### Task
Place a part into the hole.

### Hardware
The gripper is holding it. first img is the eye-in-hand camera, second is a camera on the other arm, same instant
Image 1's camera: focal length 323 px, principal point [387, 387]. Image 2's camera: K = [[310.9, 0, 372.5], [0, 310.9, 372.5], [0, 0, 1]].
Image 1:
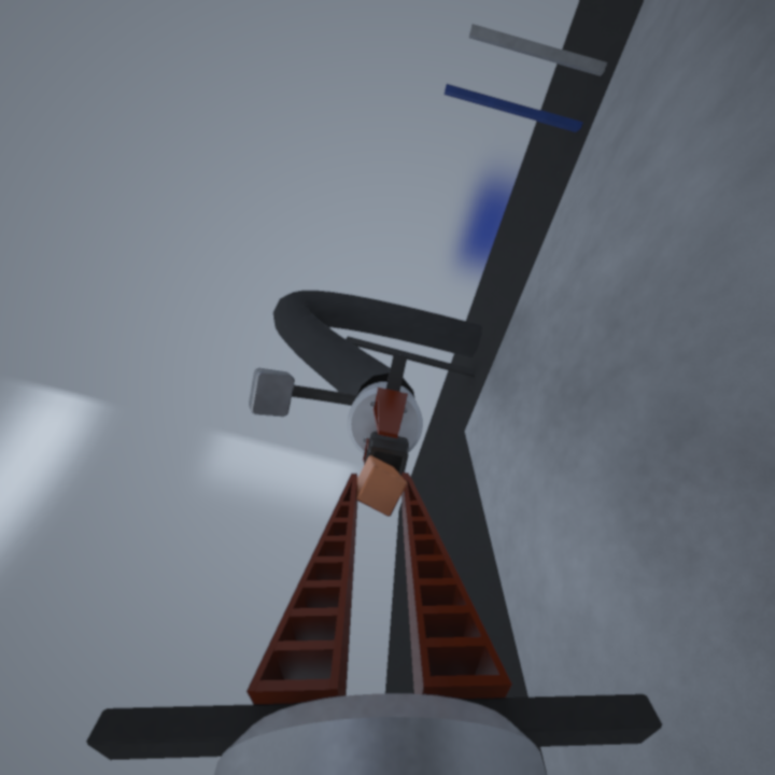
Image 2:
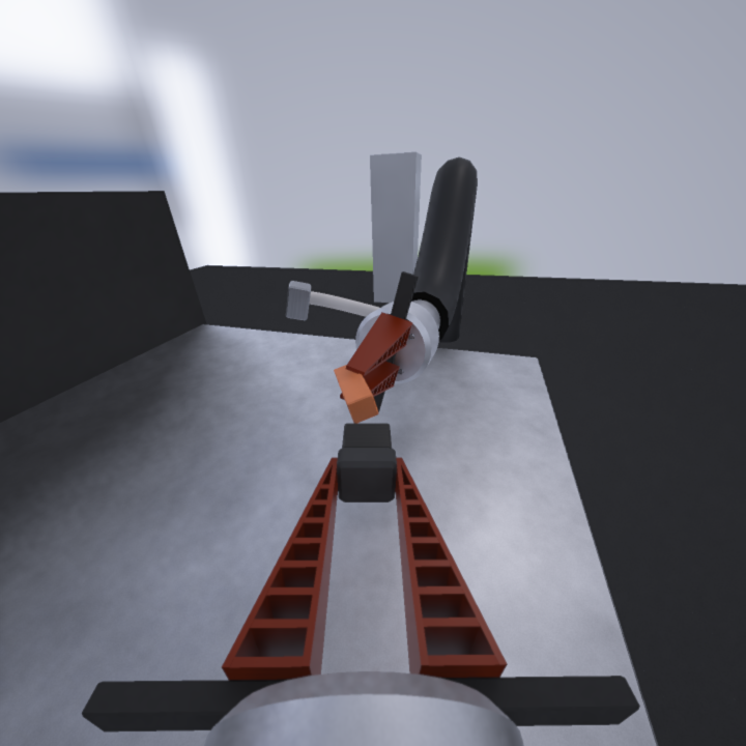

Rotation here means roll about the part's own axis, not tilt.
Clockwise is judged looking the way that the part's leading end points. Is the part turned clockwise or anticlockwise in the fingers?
Clockwise
